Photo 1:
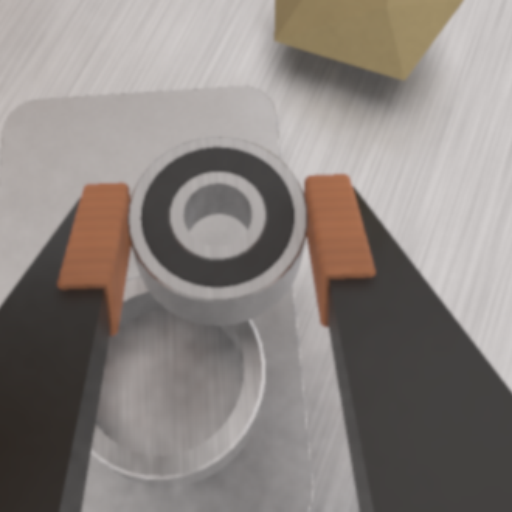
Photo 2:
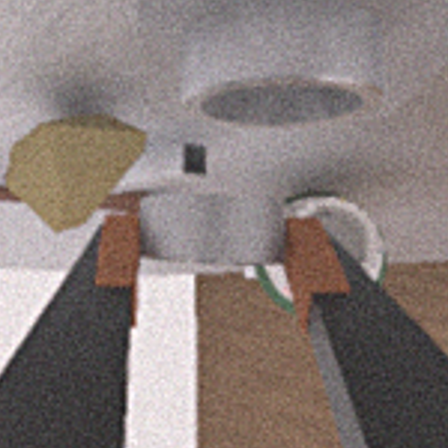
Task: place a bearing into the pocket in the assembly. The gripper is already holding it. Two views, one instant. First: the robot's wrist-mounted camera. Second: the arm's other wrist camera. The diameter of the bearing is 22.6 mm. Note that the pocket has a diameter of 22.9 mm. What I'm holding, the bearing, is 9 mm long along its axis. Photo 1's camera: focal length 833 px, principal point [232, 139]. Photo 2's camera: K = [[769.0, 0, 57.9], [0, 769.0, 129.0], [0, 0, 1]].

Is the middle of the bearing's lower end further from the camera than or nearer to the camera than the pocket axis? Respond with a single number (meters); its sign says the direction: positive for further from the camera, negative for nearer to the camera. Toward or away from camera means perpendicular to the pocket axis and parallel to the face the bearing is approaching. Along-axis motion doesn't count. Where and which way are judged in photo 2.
+0.0125

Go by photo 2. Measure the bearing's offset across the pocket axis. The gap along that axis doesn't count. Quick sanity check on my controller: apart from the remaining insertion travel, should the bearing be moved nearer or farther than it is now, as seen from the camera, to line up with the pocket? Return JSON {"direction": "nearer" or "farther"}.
{"direction": "nearer"}

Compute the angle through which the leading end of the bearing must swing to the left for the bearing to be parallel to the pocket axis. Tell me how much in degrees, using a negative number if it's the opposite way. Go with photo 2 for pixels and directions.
+2

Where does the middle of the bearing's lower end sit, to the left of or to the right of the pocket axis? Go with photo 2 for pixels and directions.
left

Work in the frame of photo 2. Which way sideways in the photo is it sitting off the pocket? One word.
left

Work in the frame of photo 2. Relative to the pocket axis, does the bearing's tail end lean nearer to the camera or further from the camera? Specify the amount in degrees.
2° further

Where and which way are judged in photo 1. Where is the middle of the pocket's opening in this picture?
[162, 368]

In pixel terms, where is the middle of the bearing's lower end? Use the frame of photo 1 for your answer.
[218, 243]

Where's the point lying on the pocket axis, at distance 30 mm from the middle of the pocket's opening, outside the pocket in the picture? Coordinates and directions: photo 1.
[135, 306]

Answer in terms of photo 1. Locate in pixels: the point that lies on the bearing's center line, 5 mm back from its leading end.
[218, 228]

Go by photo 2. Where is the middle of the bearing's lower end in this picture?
[212, 202]

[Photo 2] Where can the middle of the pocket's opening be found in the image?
[279, 106]

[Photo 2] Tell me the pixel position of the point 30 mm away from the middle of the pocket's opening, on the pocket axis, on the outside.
[286, 320]

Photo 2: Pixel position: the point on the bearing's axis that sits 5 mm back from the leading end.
[211, 233]

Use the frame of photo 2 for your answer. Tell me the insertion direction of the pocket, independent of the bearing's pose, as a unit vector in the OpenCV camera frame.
[0.03, -0.97, 0.22]

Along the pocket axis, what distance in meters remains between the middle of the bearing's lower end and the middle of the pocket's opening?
0.0122 m

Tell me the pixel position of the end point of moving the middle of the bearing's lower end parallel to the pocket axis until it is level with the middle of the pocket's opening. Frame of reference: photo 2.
[211, 127]

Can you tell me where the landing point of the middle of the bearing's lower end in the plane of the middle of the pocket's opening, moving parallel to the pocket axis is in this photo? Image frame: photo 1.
[221, 273]
